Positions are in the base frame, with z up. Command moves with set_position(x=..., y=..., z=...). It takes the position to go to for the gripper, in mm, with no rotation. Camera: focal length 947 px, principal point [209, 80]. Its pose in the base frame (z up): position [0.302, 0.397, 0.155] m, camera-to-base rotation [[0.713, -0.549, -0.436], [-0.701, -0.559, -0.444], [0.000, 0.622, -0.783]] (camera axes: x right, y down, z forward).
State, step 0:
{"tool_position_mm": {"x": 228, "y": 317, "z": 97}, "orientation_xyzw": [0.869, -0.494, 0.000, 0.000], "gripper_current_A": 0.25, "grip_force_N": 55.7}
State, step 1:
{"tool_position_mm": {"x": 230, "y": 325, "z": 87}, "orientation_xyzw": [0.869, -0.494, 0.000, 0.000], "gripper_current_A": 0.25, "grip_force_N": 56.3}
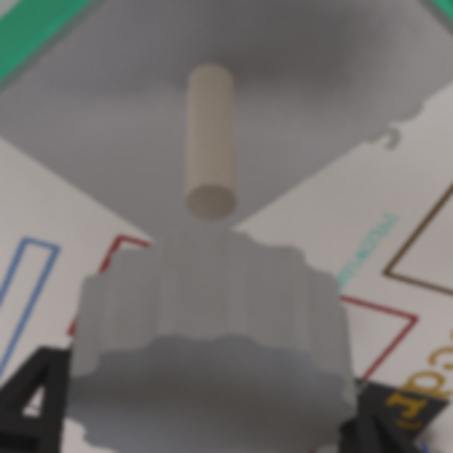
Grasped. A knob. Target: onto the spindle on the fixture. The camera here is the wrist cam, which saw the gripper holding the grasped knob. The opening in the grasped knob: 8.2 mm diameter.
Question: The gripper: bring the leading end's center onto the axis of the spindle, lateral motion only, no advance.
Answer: set_position(x=227, y=322, z=87)
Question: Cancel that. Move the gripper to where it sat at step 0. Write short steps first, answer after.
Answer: Now at {"x": 230, "y": 325, "z": 87}
Move by {"x": -2, "y": -8, "z": 10}
x: 230 - 2 = 228
y: 325 - 8 = 317
z: 87 + 10 = 97
Answer: set_position(x=228, y=317, z=97)
